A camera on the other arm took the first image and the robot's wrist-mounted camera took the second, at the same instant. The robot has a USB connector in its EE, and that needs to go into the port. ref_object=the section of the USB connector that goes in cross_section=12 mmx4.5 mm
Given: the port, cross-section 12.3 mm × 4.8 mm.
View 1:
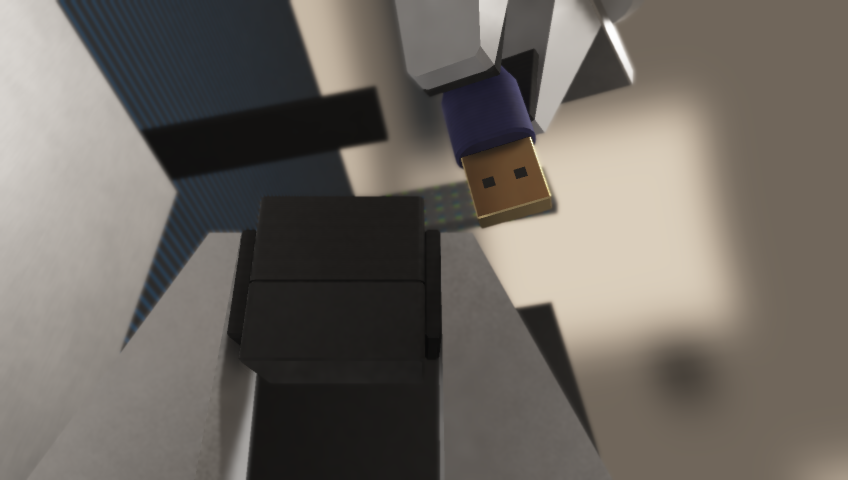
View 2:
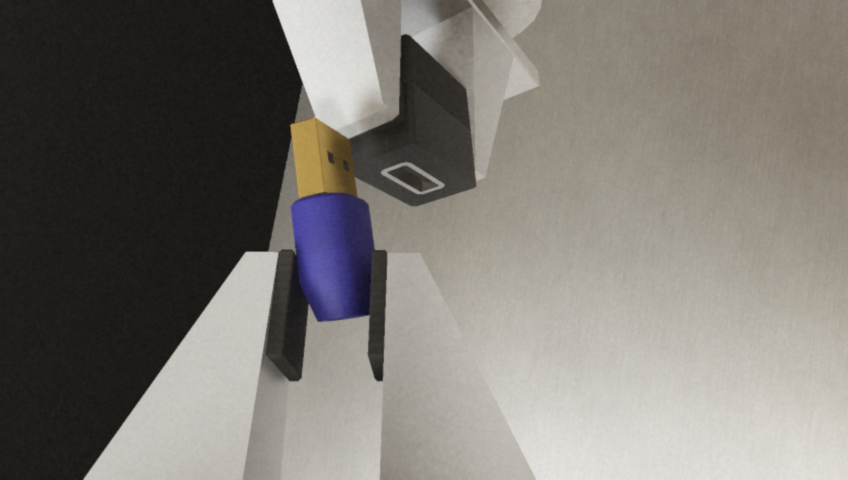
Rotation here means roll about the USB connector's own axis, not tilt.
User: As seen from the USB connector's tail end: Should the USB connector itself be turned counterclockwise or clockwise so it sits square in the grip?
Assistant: clockwise
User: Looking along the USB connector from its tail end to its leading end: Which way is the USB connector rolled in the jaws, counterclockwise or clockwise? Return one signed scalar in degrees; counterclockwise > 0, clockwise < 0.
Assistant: 19
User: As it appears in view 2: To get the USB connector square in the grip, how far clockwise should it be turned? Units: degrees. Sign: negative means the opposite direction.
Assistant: 19
